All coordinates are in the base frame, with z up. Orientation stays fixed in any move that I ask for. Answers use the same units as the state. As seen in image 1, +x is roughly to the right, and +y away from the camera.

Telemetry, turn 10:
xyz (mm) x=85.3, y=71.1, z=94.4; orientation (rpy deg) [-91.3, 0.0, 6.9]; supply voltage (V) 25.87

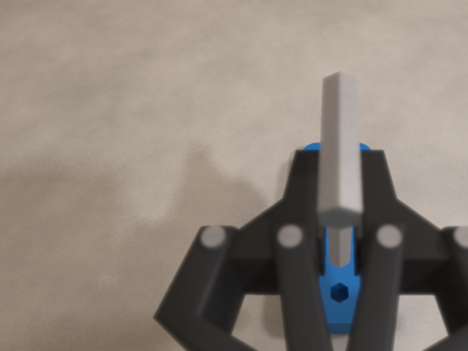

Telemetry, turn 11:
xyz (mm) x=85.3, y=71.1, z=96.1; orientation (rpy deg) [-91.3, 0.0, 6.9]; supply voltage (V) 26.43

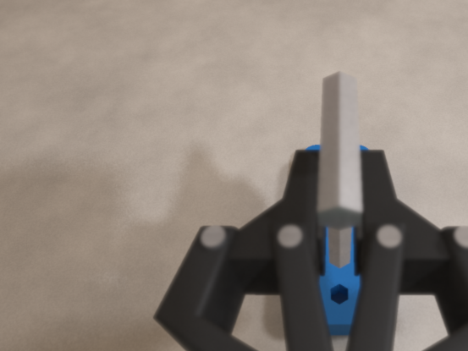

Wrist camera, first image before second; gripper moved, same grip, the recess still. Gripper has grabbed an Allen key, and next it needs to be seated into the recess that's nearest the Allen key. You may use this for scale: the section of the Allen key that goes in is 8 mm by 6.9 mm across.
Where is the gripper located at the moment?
x=85.3, y=71.1, z=96.1
